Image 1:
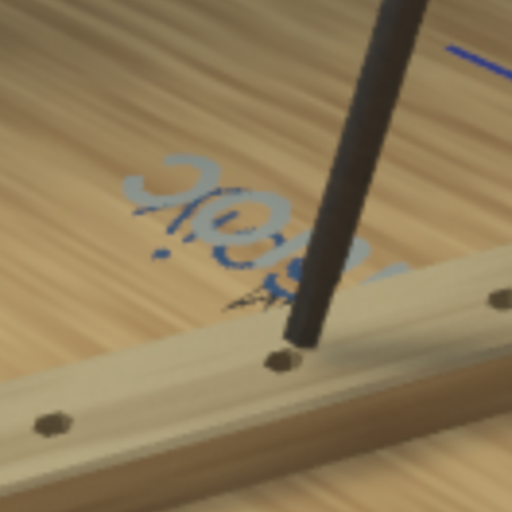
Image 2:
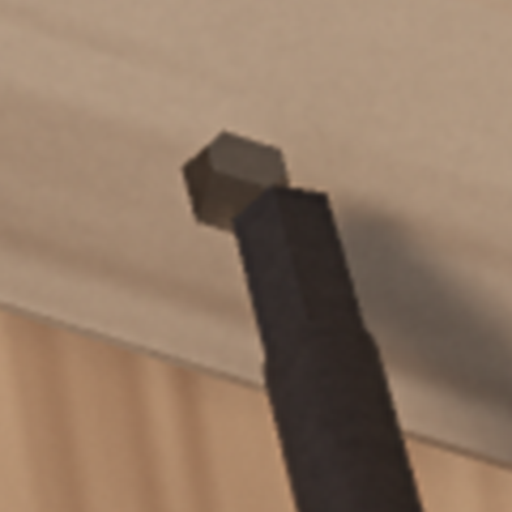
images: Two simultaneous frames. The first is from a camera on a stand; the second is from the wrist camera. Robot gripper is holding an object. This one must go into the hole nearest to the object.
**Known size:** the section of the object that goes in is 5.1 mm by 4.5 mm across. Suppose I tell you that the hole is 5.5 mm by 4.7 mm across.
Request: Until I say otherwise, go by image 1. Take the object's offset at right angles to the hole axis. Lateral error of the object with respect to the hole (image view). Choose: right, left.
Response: Right
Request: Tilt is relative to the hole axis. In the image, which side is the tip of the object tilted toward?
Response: Left
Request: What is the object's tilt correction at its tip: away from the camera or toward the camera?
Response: The tip needs 5° toward the camera.
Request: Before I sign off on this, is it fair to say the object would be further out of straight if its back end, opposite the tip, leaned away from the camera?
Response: No
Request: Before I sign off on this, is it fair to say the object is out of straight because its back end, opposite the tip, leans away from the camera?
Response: No
